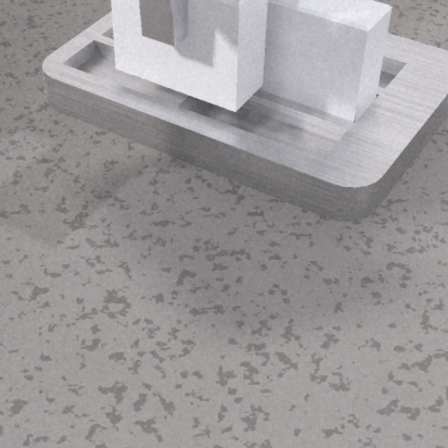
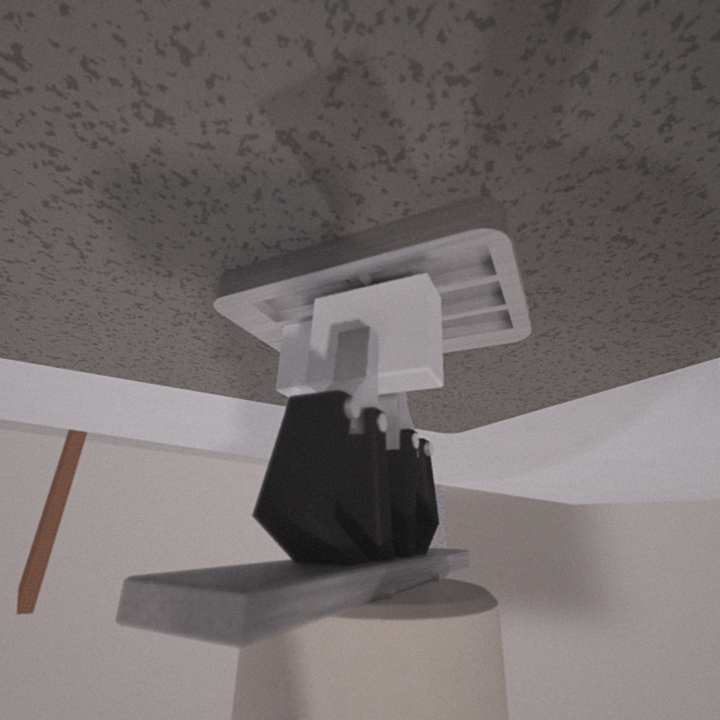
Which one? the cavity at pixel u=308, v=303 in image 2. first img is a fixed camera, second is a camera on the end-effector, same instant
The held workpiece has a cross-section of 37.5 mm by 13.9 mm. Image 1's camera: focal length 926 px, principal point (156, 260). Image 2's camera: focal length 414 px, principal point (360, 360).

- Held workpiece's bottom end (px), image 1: (188, 79)
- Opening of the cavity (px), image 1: (267, 119)
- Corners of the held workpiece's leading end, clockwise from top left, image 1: (120, 70), (145, 49), (258, 88), (234, 111)
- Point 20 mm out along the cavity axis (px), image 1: (273, 50)
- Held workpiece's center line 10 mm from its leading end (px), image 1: (187, 46)
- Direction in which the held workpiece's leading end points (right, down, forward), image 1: [0.03, 0.71, 0.71]
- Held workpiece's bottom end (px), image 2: (377, 296)
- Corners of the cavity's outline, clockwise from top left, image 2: (250, 303), (348, 279), (368, 302), (276, 322)
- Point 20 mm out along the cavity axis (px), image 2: (303, 356)
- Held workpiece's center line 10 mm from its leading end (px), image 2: (375, 323)
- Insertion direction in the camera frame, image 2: [0.04, -0.92, 0.39]
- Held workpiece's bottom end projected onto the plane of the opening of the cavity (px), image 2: (377, 289)
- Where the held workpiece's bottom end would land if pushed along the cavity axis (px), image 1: (188, 87)

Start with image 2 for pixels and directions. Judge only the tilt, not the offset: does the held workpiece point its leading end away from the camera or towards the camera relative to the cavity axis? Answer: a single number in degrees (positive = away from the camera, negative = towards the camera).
+1.4

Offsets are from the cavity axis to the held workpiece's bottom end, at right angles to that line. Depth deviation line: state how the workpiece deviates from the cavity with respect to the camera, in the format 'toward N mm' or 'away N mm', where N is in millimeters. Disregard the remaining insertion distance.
toward 11 mm

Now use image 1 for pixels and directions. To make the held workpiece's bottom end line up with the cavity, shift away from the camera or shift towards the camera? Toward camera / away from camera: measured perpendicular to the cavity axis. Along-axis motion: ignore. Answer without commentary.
Towards
